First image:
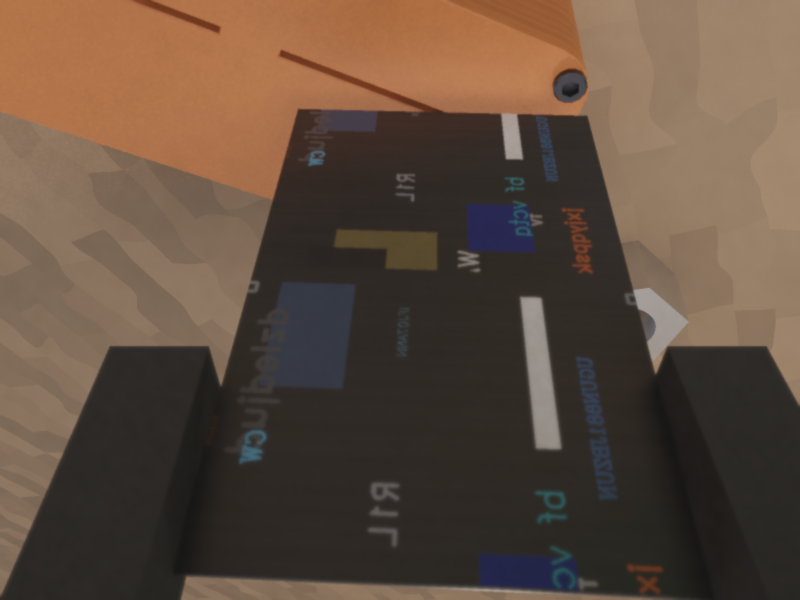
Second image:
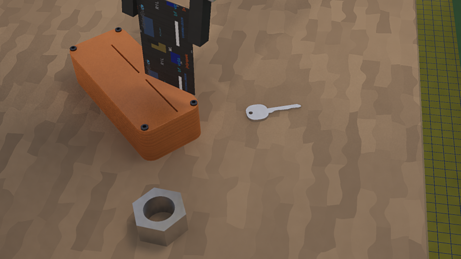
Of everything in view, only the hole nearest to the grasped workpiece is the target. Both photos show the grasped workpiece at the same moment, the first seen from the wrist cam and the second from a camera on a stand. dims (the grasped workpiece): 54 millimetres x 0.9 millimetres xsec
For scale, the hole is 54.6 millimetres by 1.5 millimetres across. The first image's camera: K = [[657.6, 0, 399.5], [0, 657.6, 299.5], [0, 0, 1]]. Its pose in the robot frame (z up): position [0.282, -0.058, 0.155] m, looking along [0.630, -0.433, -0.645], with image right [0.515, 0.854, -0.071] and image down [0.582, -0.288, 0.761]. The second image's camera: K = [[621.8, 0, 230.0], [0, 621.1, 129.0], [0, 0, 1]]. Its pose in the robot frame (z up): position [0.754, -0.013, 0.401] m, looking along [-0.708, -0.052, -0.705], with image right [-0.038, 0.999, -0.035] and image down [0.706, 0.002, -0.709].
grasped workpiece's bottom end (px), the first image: [441, 113]
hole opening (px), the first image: [408, 102]
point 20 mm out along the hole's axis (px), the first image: [402, 163]
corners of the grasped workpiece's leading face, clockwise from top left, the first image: [305, 108], [579, 114], [578, 119], [306, 112]
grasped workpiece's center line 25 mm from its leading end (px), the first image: [441, 198]
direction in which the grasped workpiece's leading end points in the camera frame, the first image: [0.05, -0.74, 0.67]
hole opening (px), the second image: [161, 94]
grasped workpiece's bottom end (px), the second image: [169, 84]
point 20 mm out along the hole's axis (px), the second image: [158, 77]
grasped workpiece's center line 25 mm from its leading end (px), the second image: [167, 61]
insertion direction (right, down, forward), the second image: [0.03, 0.71, 0.70]
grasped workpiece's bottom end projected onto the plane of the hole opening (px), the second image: [170, 94]
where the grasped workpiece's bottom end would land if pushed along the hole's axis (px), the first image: [443, 80]

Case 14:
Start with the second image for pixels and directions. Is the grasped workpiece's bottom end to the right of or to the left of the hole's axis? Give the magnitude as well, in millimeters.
8.7 mm right

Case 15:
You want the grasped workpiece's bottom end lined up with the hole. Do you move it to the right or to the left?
left

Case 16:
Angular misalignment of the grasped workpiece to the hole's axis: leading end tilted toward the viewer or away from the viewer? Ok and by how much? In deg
0°

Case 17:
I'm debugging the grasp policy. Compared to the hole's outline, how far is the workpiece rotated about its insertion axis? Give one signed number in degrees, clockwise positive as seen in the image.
-21°

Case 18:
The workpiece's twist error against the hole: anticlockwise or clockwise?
The twist error is anticlockwise.
